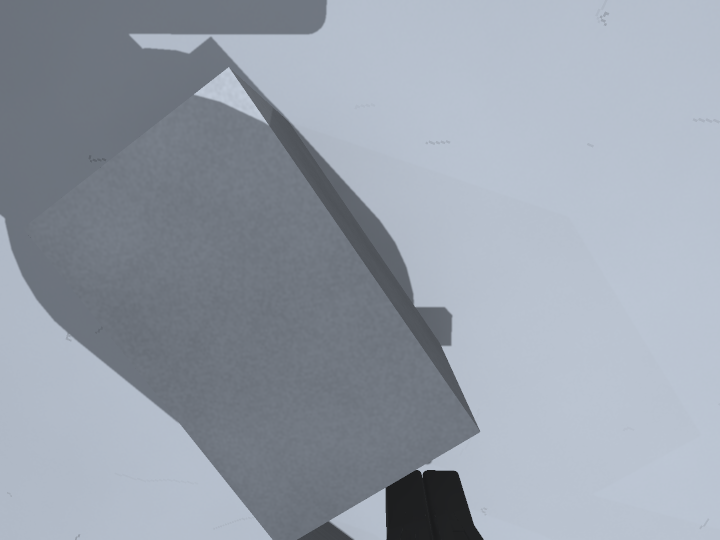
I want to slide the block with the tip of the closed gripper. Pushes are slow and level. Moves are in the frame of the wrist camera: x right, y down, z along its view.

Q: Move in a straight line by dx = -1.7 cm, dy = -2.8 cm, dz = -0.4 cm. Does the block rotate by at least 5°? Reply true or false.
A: false

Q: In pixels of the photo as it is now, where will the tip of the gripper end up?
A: (356, 386)

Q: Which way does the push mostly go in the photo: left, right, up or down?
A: up
